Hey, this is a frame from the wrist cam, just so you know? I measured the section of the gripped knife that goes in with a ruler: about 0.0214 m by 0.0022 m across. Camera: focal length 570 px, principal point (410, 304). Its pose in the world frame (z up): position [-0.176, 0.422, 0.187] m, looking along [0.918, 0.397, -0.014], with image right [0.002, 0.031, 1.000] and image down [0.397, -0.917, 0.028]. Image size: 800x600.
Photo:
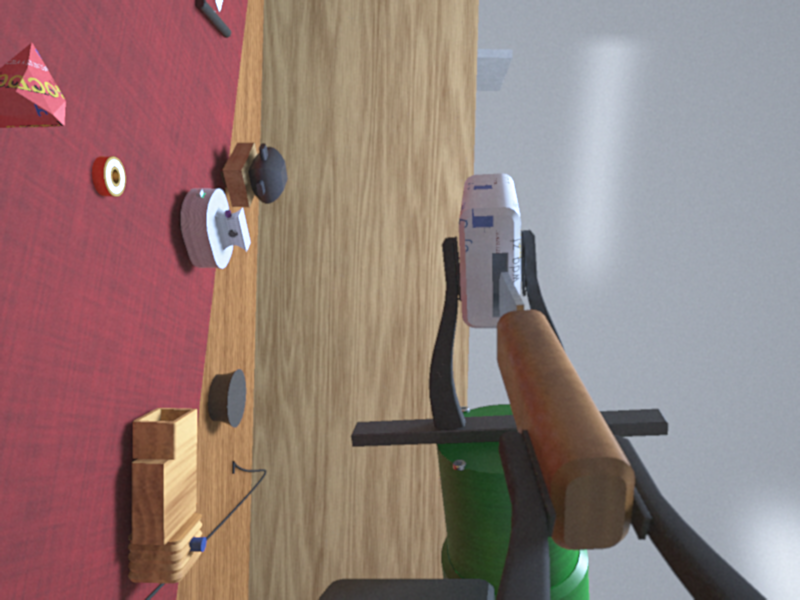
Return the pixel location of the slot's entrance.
(500, 285)
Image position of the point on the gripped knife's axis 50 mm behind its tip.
(529, 361)
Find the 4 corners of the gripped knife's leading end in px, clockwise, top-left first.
(499, 281), (502, 281), (502, 307), (499, 308)
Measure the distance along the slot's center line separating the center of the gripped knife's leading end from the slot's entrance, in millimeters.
8.7 mm
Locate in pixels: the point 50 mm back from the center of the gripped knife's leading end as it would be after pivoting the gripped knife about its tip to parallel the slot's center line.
(505, 370)
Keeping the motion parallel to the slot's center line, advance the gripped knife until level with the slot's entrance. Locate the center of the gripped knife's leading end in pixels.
(500, 285)
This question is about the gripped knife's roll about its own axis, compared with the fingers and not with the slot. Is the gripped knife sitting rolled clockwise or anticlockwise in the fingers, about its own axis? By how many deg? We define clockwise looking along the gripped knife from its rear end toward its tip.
anticlockwise, 7 deg
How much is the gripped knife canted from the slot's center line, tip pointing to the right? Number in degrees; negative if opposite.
-7
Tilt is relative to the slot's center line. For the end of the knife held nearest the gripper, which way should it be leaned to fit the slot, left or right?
left
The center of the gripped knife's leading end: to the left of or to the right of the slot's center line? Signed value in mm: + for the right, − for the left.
0.0
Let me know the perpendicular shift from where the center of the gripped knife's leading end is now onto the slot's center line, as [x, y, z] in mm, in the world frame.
[0.2, -0.2, 0.0]
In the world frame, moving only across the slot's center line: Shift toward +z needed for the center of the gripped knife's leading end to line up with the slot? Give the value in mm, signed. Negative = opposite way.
0.0
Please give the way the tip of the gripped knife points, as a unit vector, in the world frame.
[0.71, 0.70, -0.03]
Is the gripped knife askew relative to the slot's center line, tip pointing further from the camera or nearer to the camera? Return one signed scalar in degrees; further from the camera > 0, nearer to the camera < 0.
+2
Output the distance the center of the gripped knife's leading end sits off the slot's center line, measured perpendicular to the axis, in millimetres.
0.3 mm
